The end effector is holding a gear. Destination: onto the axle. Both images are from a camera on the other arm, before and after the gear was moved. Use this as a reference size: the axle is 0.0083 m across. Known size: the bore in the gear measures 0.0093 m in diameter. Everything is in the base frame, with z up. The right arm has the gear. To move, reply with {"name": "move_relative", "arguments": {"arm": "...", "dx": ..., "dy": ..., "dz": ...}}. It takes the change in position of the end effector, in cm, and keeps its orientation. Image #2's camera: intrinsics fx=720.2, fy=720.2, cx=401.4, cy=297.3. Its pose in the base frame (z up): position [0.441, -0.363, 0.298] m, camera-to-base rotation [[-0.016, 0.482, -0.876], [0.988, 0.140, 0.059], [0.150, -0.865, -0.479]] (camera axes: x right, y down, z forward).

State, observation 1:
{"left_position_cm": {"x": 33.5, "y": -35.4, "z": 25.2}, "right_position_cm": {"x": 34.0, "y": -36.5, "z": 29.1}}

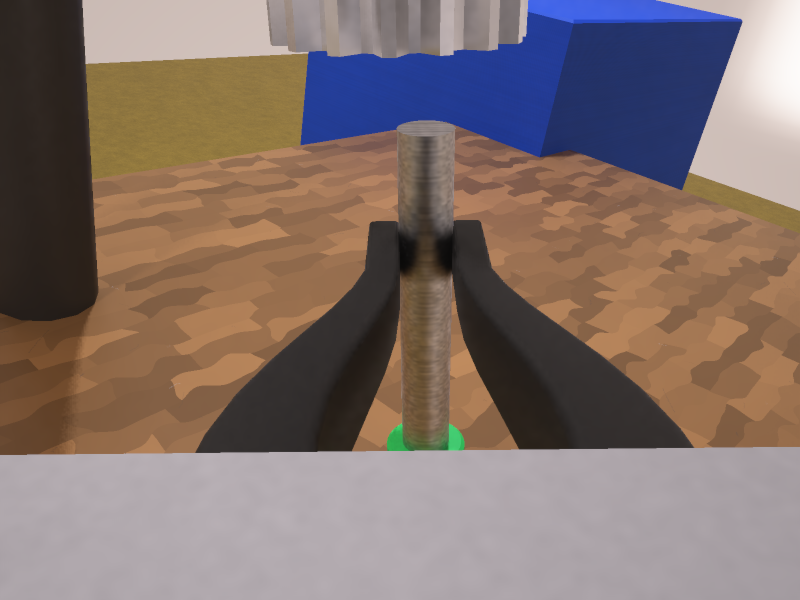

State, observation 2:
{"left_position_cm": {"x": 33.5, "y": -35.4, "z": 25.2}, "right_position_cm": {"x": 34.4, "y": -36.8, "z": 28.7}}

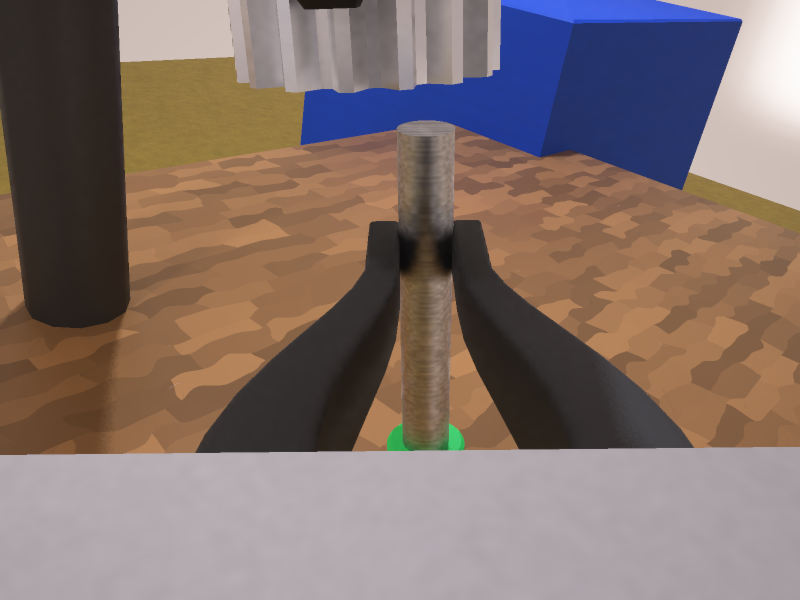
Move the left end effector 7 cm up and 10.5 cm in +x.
{"name": "move_relative", "arguments": {"arm": "left", "dx": 10.5, "dy": 0.0, "dz": 7.0}}
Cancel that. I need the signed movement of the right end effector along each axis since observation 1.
{"x": 0.4, "y": -0.3, "z": -0.4}
